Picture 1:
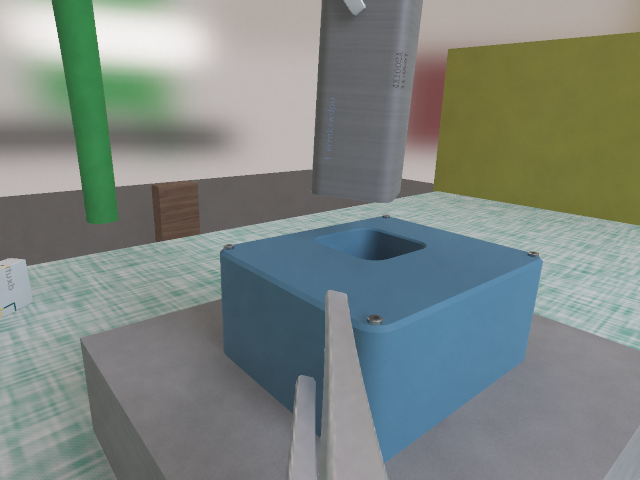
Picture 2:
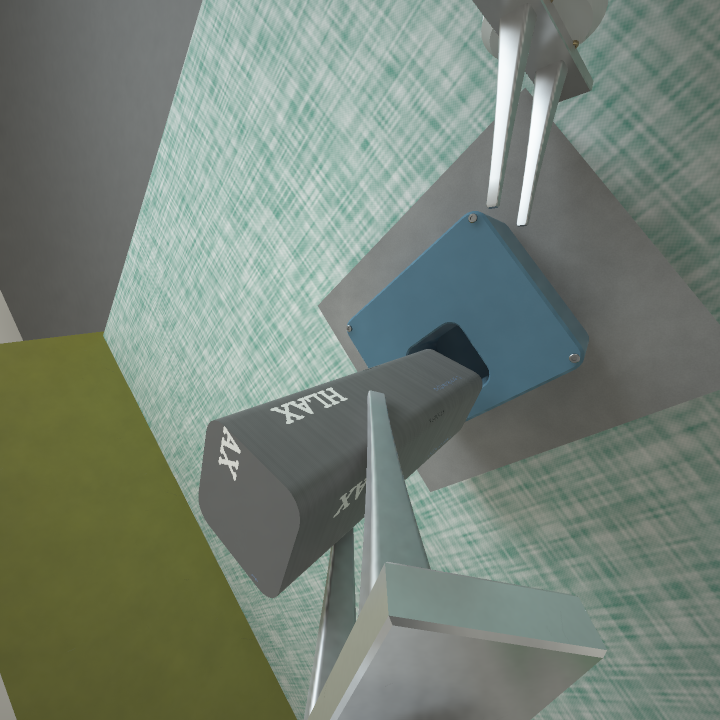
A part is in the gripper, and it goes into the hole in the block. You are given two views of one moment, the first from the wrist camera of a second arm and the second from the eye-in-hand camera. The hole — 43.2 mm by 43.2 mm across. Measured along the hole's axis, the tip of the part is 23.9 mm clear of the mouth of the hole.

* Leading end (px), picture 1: (357, 191)
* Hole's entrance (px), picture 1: (370, 242)
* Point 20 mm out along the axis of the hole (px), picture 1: (372, 202)
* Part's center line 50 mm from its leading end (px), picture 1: (366, 86)
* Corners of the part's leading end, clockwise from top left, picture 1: (307, 193), (331, 181), (401, 189), (390, 204)
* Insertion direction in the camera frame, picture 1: [-0.03, 0.96, 0.29]
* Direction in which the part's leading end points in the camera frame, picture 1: [-0.06, 0.95, 0.31]
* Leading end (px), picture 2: (439, 390)
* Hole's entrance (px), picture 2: (445, 365)
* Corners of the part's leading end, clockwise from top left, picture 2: (423, 344), (487, 378), (456, 437), (400, 401)
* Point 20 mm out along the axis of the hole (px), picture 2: (432, 373)
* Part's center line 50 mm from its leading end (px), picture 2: (394, 418)
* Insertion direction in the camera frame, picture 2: [0.58, -0.21, 0.79]
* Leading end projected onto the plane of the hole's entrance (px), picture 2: (454, 380)
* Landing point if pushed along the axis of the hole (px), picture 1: (354, 237)
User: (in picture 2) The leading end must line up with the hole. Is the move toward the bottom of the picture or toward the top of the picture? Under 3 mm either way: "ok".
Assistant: Up
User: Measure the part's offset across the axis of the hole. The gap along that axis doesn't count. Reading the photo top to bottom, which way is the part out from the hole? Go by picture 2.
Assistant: Toward the bottom
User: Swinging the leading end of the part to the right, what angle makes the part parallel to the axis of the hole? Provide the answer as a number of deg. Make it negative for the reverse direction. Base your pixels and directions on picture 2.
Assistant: -2
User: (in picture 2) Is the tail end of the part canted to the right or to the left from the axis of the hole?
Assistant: Left
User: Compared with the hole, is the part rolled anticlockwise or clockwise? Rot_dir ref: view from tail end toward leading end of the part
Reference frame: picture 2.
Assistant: Anticlockwise
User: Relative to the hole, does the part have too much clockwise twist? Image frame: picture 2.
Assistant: No.
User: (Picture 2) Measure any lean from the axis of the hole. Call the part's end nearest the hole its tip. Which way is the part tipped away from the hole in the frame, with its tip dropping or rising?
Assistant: dropping
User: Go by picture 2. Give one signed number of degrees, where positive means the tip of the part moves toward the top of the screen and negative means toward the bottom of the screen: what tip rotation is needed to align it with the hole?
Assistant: 2
